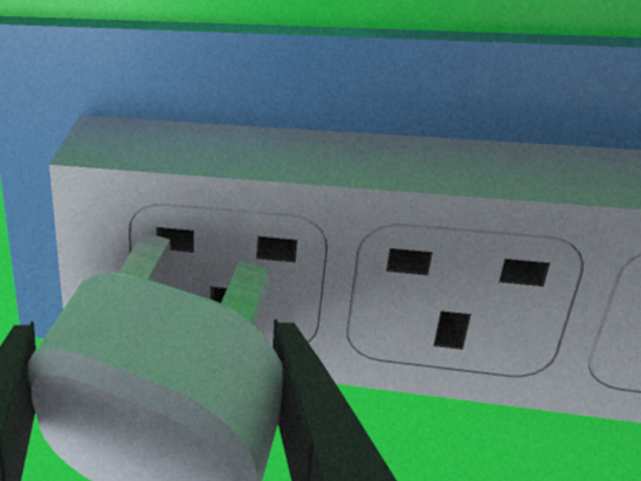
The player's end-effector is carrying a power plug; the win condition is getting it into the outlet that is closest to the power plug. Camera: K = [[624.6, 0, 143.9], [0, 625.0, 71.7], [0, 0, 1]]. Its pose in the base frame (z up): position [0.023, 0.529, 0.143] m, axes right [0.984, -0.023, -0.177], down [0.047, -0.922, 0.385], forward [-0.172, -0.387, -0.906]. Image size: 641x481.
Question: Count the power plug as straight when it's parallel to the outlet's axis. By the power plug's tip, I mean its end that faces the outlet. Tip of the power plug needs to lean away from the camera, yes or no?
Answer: Yes

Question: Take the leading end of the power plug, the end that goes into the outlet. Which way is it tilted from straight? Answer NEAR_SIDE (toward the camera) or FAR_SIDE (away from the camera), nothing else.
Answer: NEAR_SIDE

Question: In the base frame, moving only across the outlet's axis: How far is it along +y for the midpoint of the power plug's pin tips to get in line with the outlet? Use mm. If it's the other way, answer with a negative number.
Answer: 0

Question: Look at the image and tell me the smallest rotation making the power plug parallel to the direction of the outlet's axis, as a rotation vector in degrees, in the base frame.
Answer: [-8, 15, 0]

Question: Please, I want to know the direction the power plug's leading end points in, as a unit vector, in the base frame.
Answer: [0.26, 0.13, -0.96]

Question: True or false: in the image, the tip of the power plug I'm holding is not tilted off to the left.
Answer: True

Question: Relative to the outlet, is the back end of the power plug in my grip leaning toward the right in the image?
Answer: No

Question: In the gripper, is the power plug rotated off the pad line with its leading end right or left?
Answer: Right

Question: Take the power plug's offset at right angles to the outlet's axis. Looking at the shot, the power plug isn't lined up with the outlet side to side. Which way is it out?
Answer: Left
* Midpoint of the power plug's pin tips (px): (205, 285)
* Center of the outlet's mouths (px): (224, 279)
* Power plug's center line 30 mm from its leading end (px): (149, 406)
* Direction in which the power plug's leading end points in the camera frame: [0.42, -0.48, 0.77]
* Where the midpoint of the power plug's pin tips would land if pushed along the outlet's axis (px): (206, 277)
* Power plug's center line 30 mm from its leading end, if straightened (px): (190, 402)
